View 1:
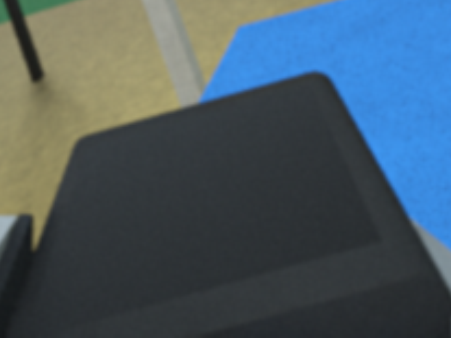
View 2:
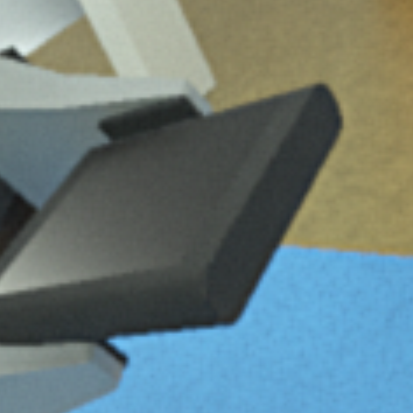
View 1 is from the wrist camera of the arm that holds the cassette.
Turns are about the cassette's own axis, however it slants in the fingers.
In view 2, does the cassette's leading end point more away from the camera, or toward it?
toward
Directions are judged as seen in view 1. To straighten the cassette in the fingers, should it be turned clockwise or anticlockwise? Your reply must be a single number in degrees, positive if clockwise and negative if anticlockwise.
15
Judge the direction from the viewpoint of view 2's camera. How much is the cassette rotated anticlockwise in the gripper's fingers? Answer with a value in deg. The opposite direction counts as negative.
-15
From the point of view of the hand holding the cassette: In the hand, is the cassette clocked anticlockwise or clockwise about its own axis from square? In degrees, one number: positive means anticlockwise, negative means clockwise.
15
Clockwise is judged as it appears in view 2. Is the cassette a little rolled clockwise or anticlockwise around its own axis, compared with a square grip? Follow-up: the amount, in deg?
15° clockwise
